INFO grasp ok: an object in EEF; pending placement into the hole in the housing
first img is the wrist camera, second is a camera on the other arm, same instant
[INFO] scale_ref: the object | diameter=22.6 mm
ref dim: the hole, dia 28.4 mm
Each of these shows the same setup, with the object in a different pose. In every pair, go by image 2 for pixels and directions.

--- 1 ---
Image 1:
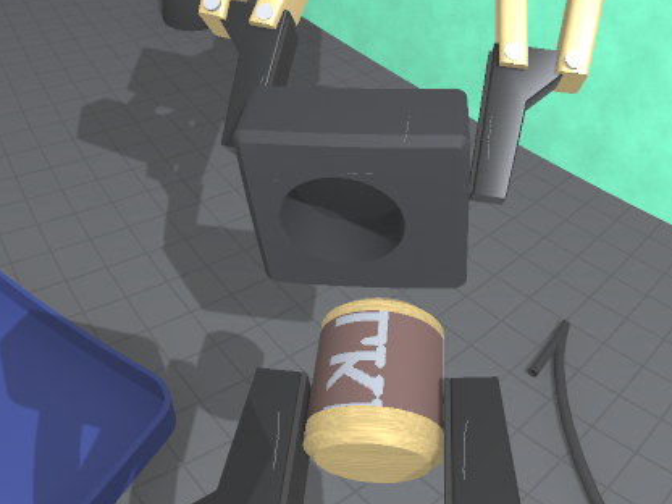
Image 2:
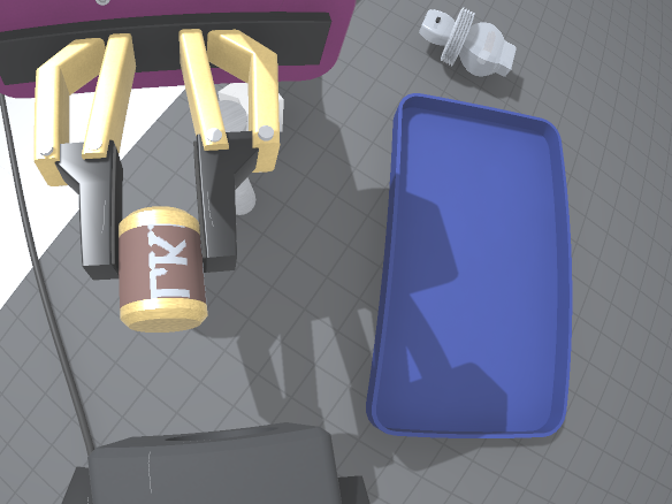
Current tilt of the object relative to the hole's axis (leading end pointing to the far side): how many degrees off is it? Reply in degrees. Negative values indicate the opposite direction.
-1

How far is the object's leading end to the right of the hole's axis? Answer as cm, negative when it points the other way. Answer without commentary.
-1.1

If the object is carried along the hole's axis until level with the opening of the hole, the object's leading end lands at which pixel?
[175, 439]

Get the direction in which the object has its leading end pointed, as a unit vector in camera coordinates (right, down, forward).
[0.14, 0.87, -0.48]

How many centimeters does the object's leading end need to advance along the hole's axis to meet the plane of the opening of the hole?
2.9 cm

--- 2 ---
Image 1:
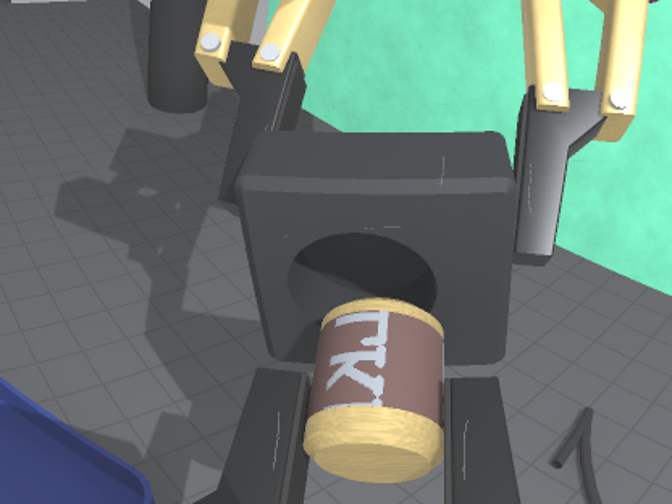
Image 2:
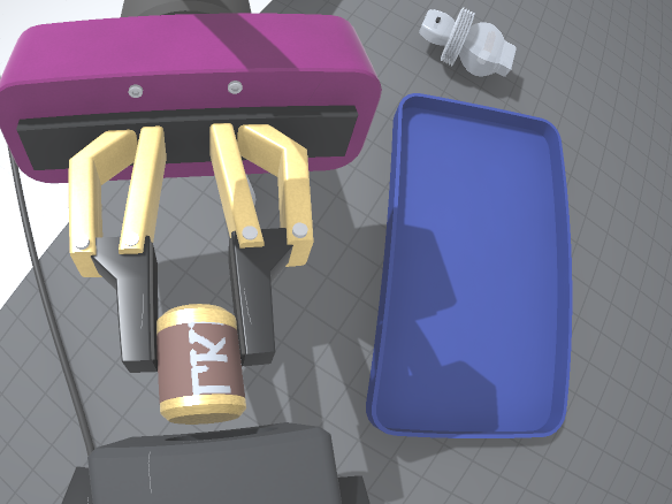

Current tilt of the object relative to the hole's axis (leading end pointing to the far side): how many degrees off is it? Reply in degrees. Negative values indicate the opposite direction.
-10

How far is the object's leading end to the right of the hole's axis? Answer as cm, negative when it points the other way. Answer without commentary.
-0.4

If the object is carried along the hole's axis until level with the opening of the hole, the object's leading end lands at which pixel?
[206, 435]

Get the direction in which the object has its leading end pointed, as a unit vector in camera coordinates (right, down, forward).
[0.13, 0.78, -0.61]

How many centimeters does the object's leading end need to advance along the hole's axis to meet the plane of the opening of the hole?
0.4 cm

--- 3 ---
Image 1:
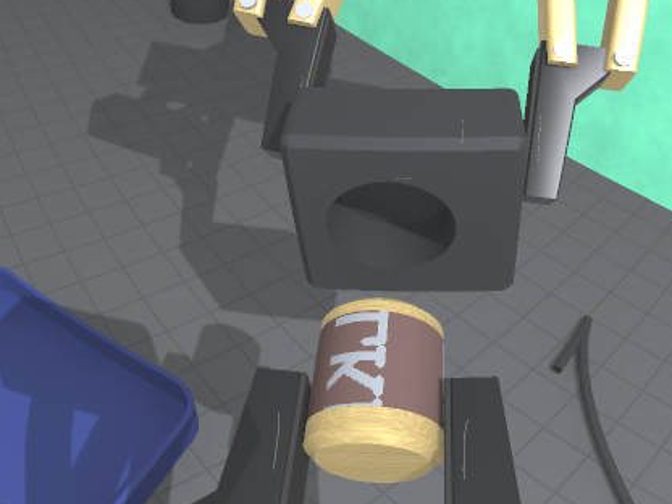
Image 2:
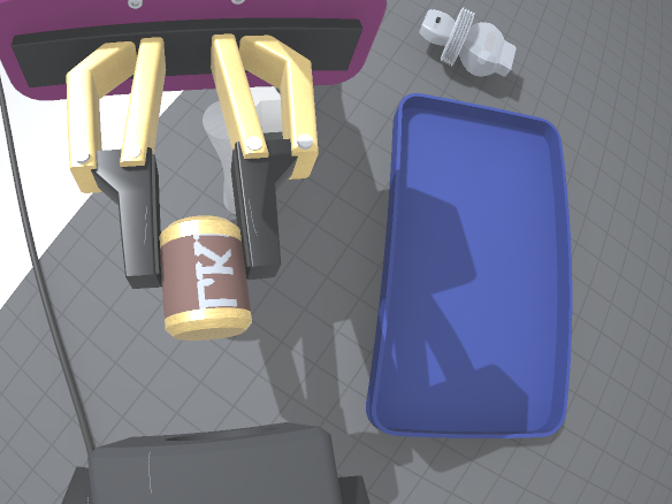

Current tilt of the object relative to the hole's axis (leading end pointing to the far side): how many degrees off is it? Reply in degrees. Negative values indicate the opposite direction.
0

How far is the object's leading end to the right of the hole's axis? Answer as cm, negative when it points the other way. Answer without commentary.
0.0

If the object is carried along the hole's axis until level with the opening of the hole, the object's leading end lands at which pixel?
[221, 434]

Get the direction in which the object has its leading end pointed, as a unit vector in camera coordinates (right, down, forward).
[0.14, 0.87, -0.47]

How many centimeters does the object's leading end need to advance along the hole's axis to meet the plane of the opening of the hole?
2.6 cm

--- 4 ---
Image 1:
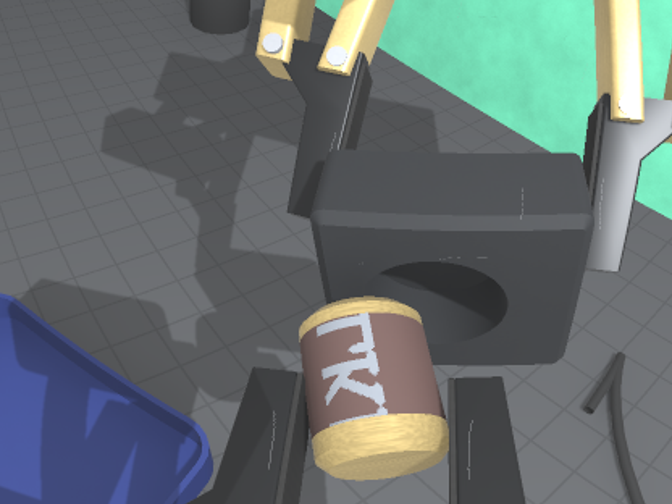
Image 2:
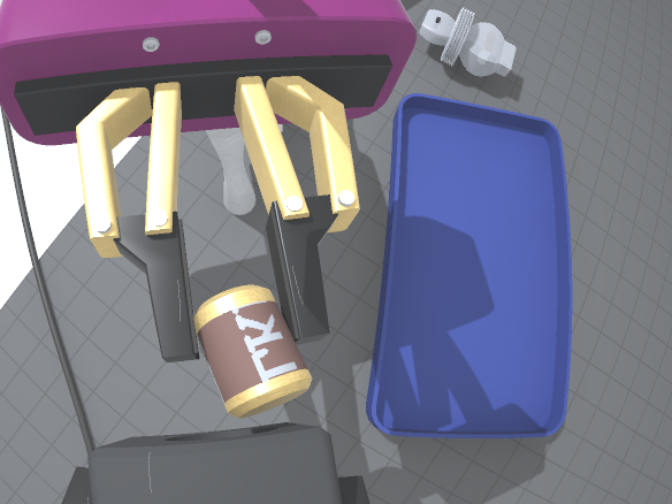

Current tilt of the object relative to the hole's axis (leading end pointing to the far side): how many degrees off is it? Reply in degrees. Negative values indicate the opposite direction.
-7

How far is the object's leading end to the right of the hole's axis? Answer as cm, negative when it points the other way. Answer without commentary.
1.4

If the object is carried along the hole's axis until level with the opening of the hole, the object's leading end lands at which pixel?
[277, 428]

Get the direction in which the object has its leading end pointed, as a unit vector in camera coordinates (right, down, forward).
[0.39, 0.75, -0.53]

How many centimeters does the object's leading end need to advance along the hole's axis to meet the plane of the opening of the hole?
0.6 cm
